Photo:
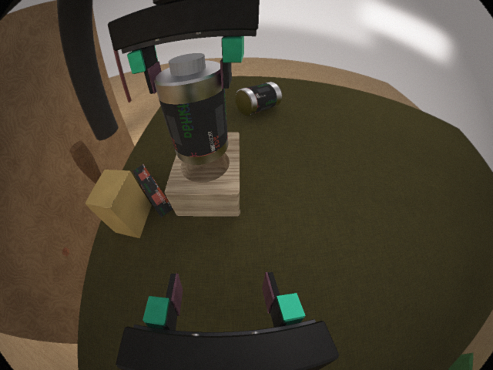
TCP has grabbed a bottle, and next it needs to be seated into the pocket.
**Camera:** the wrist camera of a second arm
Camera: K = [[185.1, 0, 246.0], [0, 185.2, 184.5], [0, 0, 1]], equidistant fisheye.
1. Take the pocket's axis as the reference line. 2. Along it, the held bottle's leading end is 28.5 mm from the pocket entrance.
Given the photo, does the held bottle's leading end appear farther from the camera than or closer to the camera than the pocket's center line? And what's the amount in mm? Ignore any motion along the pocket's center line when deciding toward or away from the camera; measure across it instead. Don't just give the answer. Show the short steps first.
Lower end at (202, 146), pocket at (204, 163)
Gap along the axis ≈ 28.5 mm
Pushed straight in, it lands at (205, 163)
Its miss has a component of 0.1 px closer to the camera
Scale that way ≈ 0.52 px/mm
Offset = 0.1 / 0.52 = 0.2 mm
So: Closer, 0.2 mm

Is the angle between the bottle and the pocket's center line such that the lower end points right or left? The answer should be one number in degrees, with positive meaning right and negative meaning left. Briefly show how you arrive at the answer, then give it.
Lower end at (202, 146)
50 mm back along its center line: (195, 110)
If it were straight, that would be at (195, 109)
The difference has a component of 1.0 px left
At about 0.97 px/mm, that's 1.0 / 0.97 = 1.0 mm
Its top leans asin(1.0 / 50) = 1° that way, so its lower end points right
So: 1
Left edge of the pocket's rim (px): (180, 168)
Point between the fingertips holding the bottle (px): (190, 85)
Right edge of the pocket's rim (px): (228, 158)
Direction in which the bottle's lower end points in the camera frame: [-0.01, 0.59, 0.81]
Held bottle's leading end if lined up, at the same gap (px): (201, 146)
